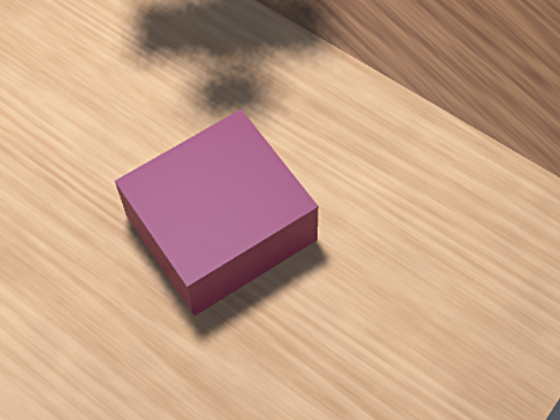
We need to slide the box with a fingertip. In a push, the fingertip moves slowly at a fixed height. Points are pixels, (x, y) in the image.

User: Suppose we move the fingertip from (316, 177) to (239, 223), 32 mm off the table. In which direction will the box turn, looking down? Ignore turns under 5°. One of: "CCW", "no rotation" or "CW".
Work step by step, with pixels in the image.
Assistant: In the image, it goes mostly left.
The center of mass is at (218, 211). Projected to the push's height, it's at (217, 207).
The push's line passes below the center of mass.
Pushing left, below the center of mass, turns it clockwise.
Answer: CW
